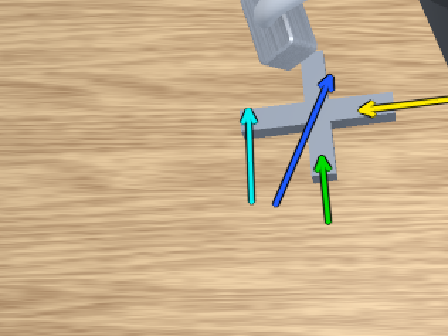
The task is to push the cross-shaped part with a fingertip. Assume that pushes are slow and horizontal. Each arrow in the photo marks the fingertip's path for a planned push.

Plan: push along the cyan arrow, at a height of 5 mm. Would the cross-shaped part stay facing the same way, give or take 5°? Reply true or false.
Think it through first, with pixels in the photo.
The push goes from (251, 201) to (248, 110).
In the photo, it goes mostly up.
The center of mass is at (318, 115).
The push's line passes left of the center of mass.
Pushing up, left of the center of mass, turns it clockwise.
Answer: false
